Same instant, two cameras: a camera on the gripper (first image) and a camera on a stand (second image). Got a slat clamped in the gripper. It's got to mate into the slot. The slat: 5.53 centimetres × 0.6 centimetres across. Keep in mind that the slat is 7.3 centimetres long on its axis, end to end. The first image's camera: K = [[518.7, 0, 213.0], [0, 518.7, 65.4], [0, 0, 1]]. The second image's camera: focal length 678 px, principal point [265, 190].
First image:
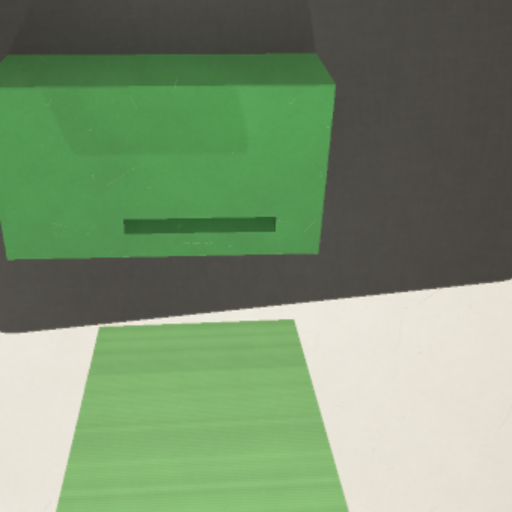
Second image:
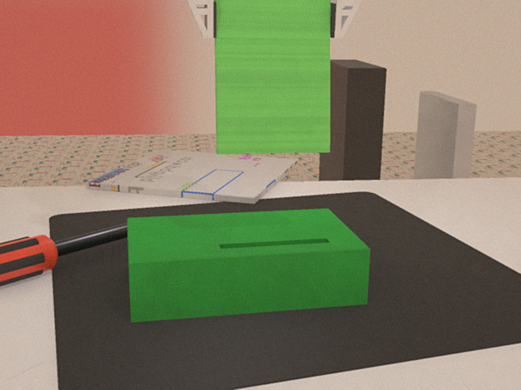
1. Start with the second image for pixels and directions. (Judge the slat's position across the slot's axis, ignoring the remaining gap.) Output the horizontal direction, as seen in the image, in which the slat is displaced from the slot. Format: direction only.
left
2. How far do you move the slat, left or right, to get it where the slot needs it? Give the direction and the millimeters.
1.4 mm right
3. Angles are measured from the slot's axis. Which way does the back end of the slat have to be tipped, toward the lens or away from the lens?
Toward the lens
